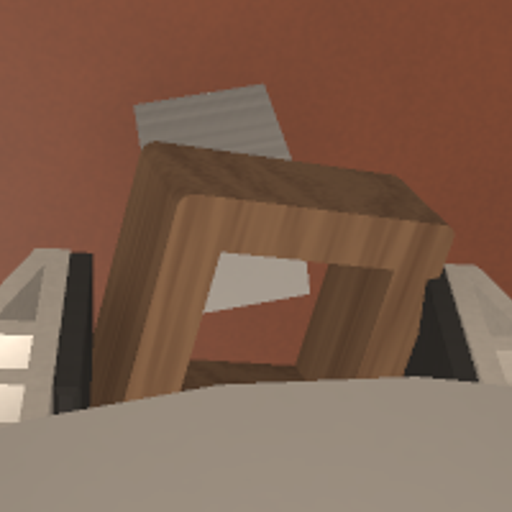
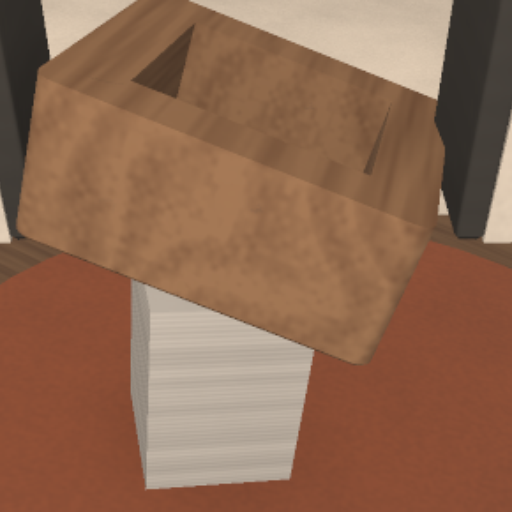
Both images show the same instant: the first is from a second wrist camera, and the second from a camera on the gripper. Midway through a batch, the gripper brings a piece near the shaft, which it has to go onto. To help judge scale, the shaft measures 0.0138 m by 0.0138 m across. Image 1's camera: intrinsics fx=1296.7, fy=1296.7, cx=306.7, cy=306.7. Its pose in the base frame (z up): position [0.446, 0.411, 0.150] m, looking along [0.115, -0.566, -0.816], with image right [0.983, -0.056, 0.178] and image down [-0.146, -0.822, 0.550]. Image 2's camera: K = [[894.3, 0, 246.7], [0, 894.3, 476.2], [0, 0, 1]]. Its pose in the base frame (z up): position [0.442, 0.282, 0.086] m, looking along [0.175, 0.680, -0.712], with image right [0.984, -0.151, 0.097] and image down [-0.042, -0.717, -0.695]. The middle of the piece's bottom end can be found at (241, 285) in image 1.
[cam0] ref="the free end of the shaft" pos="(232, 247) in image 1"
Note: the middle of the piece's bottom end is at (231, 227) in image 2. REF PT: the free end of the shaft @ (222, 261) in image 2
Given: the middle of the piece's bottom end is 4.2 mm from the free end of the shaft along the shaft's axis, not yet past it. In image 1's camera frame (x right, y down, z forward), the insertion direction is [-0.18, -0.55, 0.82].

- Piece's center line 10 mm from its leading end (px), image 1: (279, 340)
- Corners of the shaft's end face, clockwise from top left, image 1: (148, 196), (296, 171), (310, 293), (171, 319)
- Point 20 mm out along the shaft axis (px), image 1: (263, 371)
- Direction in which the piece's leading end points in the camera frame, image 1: [-0.37, -0.49, 0.79]
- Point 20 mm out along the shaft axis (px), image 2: (245, 5)
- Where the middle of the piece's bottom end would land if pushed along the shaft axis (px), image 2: (227, 272)
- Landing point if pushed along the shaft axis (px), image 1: (235, 262)

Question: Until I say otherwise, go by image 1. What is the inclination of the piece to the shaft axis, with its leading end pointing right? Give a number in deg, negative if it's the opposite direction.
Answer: -12

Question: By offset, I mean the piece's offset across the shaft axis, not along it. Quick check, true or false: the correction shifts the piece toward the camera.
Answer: True

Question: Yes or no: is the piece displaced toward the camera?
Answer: No

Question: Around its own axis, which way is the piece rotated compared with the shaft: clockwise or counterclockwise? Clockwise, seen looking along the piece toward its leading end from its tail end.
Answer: Clockwise

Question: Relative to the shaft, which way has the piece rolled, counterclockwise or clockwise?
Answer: Clockwise

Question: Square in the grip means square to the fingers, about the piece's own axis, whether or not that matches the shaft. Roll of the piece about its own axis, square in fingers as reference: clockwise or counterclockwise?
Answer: Clockwise

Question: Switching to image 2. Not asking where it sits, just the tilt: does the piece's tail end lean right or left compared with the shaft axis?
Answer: Right

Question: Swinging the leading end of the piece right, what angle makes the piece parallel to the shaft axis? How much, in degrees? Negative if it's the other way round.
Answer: +11

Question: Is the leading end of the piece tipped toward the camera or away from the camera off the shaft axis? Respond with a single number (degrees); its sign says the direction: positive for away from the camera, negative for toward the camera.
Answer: -3
